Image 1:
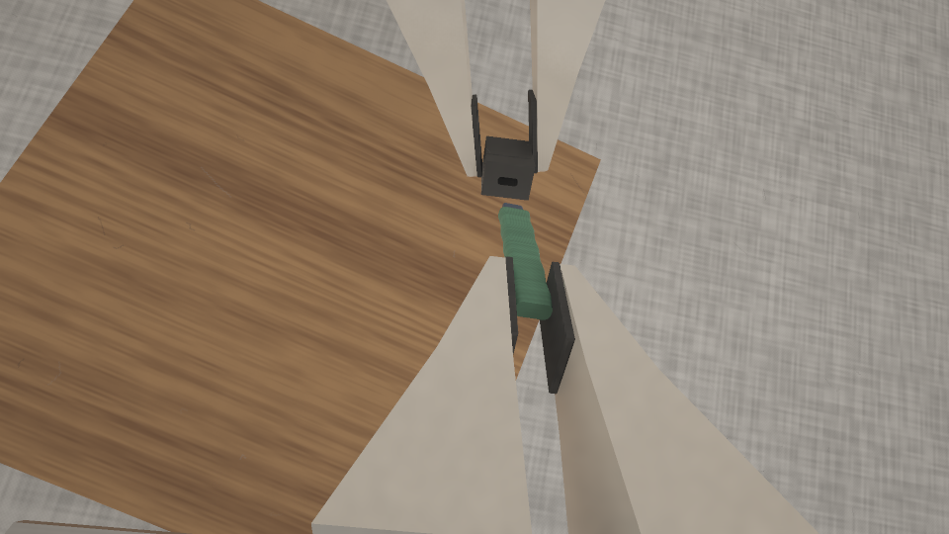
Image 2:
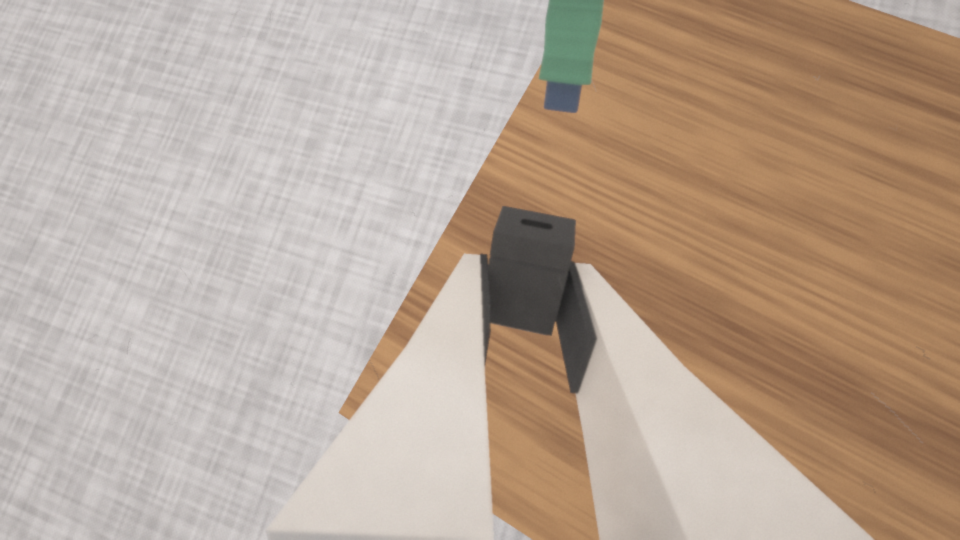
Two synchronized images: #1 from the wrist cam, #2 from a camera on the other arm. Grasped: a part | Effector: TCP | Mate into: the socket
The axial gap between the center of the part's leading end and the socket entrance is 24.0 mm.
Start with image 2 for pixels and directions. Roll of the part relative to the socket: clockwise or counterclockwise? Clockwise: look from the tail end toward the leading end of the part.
Clockwise
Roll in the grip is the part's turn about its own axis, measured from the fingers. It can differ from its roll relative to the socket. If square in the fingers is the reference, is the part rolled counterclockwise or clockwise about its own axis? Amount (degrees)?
6 degrees clockwise
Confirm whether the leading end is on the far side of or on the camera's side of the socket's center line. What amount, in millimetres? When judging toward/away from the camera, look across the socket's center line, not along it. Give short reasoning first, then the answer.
Image 2: leading end at (560, 110), socket at (536, 224)
Image 1: leading end at (512, 206), socket at (507, 181)
Let g be the gap along the axis, d the offset away from image 2's camera, and s the offset to the right in image 2
s ≈ 0.1 mm
In image 2 it looks 19.9 mm out along the axis: 0.9 g + 0.44 d = 19.9
In image 1 it looks 7.2 mm out along the axis: 0.43 g + 0.88 d - 0.2 s = 7.2
Solving: g = 23.8 mm, d = -3.4 mm
So: 3.4 mm to the camera's side
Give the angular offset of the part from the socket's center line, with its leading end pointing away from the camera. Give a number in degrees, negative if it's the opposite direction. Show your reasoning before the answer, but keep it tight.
If it were straight, the part would be seen about 77° from end-on
It's seen about 77° from end-on
Its tail end leans 77 - 77 = 0°
So: 0
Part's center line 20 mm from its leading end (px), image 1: (520, 245)
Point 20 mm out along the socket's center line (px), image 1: (509, 211)
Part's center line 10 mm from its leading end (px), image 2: (569, 46)
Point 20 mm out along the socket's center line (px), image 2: (556, 127)
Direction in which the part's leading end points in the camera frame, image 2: [-0.06, 0.84, 0.53]
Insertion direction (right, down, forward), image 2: [-0.12, 0.83, 0.54]
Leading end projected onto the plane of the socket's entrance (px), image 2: (535, 232)
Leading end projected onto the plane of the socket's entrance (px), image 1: (509, 171)
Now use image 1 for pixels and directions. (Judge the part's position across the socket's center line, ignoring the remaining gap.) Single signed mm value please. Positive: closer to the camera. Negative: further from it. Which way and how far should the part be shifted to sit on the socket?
-3.5
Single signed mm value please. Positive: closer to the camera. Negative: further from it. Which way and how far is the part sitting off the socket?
3.5
